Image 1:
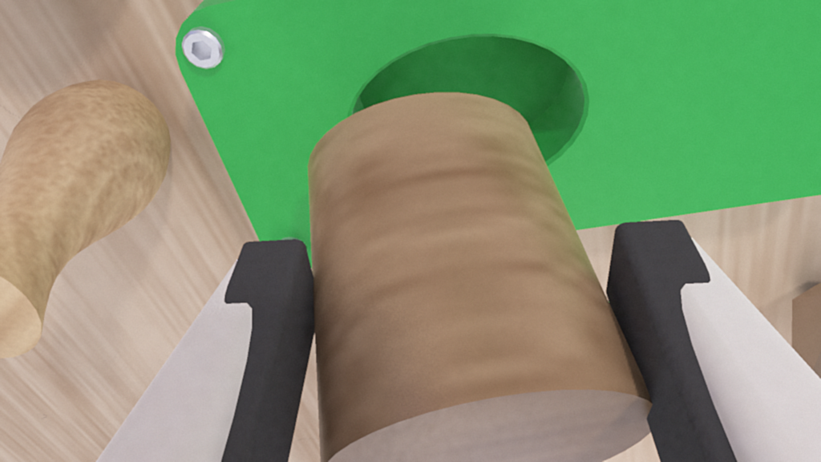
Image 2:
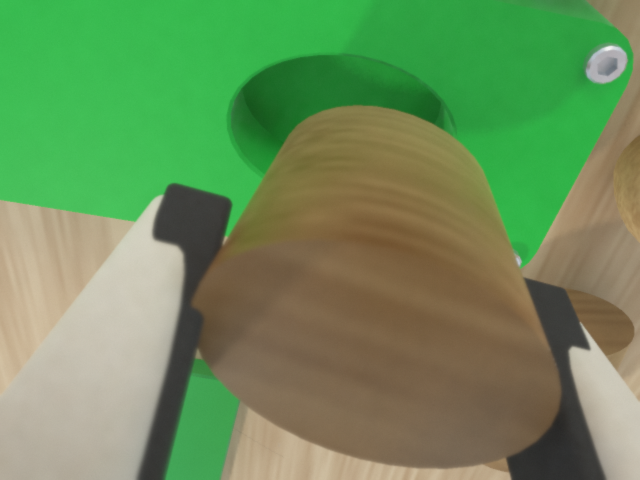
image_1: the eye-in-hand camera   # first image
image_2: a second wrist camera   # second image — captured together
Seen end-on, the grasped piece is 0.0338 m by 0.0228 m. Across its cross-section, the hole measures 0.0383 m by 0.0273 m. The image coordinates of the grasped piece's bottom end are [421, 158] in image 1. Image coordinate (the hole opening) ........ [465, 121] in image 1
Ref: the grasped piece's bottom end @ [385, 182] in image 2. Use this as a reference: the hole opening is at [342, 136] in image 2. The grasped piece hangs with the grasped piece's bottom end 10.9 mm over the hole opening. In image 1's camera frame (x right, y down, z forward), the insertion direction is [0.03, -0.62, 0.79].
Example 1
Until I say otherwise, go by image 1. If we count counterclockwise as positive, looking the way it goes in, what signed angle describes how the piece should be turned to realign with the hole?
7°

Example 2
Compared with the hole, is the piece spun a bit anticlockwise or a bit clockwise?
clockwise

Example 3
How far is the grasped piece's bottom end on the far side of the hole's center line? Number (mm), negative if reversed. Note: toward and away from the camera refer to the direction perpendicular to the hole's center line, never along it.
0

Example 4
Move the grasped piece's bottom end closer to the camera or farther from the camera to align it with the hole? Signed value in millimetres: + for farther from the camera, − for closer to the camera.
0

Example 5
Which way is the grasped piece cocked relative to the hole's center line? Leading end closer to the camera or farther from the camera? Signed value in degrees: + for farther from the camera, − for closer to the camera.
-9

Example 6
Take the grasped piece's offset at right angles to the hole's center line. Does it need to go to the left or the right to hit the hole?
right

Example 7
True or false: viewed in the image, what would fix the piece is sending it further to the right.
True

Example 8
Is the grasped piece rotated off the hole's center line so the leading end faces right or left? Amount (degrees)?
Left, 9 degrees

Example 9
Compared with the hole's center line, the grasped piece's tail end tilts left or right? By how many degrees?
Right, 9 degrees
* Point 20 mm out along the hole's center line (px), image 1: [471, 190]
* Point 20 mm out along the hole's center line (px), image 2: [343, 203]
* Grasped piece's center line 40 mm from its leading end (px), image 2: [375, 329]
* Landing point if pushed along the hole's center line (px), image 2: [381, 148]
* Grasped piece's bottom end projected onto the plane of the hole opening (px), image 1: [422, 123]
